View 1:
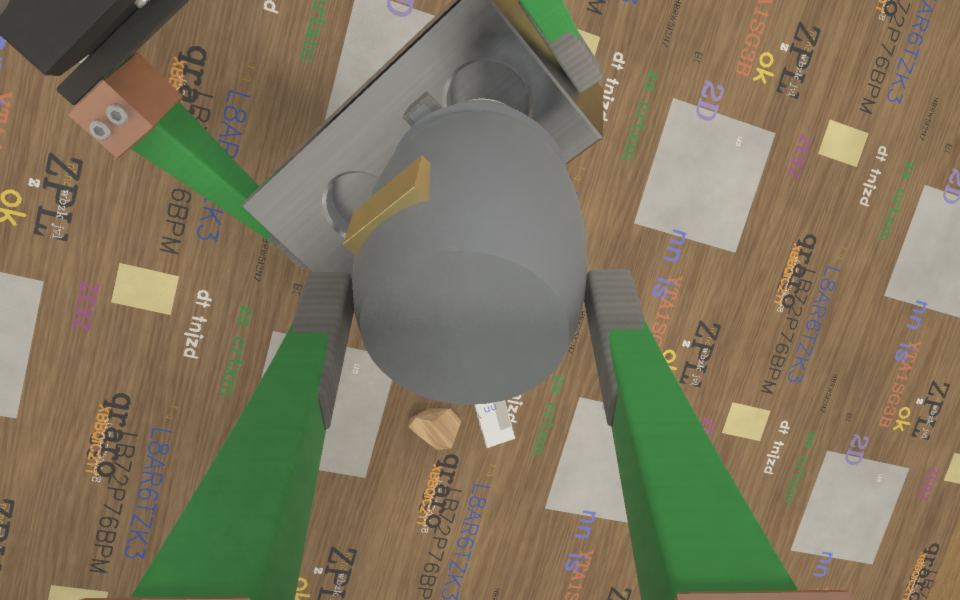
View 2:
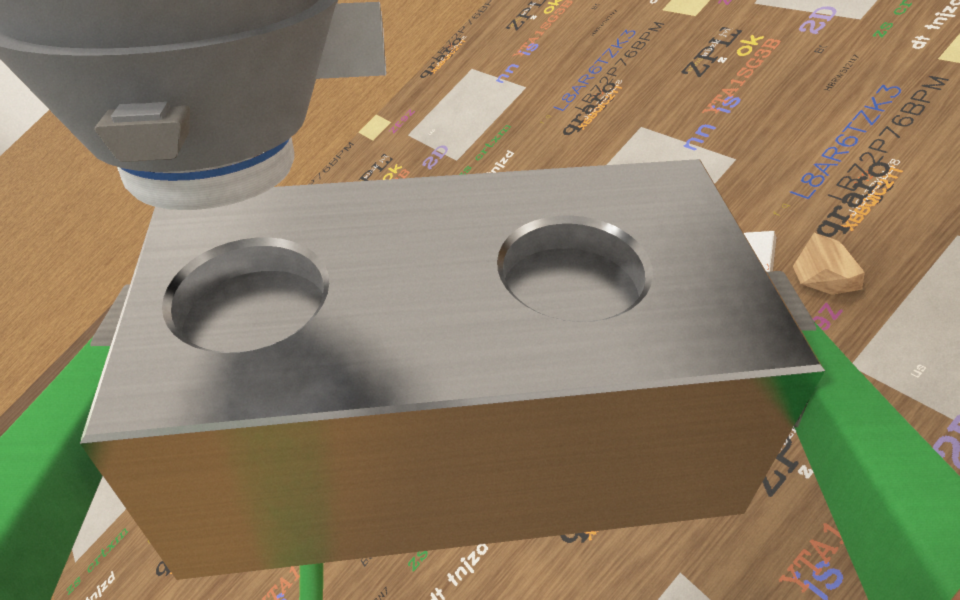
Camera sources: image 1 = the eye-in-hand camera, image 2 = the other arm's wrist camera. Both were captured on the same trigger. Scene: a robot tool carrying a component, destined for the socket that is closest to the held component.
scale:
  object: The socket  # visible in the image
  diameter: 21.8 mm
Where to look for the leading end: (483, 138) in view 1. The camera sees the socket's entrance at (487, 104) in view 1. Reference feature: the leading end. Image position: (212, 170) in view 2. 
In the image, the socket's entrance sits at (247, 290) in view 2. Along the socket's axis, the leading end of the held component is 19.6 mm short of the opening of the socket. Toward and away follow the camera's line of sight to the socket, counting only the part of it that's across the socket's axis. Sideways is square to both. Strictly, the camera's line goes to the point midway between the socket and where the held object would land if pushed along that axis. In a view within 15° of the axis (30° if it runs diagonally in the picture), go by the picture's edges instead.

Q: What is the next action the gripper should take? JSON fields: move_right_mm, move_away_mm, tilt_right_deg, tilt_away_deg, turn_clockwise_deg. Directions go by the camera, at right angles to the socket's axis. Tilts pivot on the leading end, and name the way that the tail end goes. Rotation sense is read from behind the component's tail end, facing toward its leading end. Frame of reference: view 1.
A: {"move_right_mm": -2.2, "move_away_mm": -0.8, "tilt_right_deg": -8, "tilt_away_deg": -4, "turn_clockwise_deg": 0}
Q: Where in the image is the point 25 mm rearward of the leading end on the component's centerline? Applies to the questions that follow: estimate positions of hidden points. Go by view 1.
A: (477, 195)
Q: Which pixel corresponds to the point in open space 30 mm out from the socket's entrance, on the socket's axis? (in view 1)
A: (468, 148)
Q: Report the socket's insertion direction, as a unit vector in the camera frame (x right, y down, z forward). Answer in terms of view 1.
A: [0.15, -0.54, 0.83]
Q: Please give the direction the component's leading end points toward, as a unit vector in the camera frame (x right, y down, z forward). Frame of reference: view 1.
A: [0.05, -0.64, 0.77]
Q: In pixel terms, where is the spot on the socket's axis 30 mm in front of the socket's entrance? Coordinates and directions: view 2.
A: (189, 108)
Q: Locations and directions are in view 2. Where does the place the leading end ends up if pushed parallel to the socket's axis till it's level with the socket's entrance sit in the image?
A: (246, 279)
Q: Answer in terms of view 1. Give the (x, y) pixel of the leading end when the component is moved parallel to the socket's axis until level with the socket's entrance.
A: (494, 110)
